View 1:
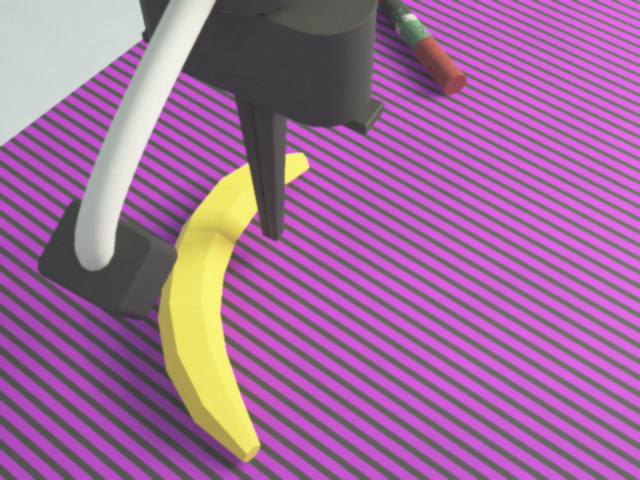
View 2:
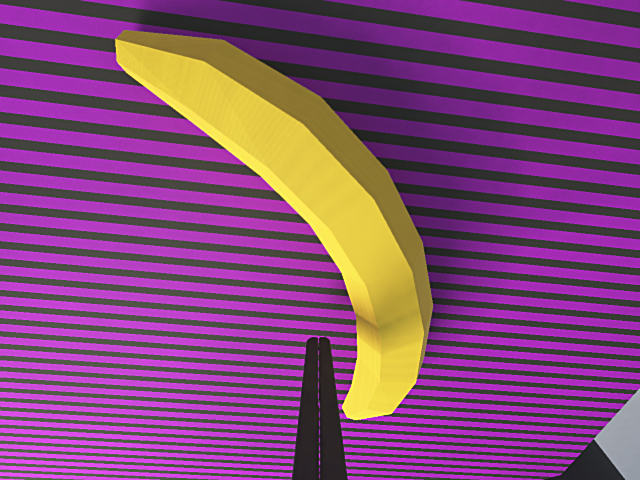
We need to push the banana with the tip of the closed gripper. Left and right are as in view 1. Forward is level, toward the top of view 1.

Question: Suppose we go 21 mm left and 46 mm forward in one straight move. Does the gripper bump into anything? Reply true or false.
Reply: true
